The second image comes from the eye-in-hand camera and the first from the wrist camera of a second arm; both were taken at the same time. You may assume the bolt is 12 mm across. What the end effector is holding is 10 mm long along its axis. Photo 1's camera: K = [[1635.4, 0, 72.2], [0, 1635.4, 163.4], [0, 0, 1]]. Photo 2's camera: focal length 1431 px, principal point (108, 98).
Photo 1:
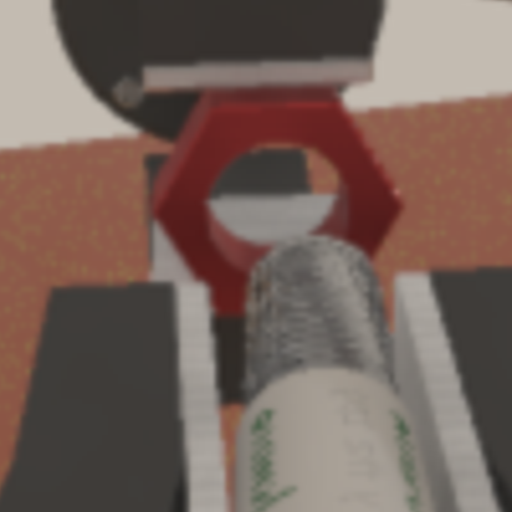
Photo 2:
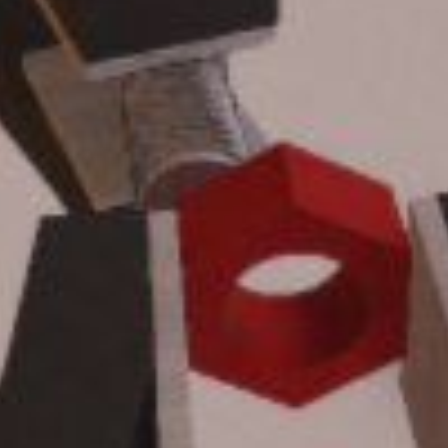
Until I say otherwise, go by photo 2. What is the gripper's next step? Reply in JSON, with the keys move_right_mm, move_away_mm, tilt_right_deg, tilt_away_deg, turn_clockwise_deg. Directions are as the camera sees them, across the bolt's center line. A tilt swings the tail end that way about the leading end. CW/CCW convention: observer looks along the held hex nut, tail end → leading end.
{"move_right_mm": -6.6, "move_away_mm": -4.2, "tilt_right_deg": 4, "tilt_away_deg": -3, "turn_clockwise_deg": 0}
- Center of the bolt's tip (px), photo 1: (313, 295)
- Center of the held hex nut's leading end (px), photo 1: (278, 211)
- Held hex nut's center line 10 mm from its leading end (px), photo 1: (271, 181)
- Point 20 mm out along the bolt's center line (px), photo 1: (307, 218)
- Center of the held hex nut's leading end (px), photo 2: (282, 240)
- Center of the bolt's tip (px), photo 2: (199, 210)
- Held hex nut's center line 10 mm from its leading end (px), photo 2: (295, 311)
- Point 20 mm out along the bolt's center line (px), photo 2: (227, 346)
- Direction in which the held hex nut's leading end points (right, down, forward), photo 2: [0.00, -0.51, 0.86]
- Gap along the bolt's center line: 1.6 mm
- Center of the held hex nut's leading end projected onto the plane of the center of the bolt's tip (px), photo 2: (279, 231)
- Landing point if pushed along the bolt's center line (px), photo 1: (278, 218)
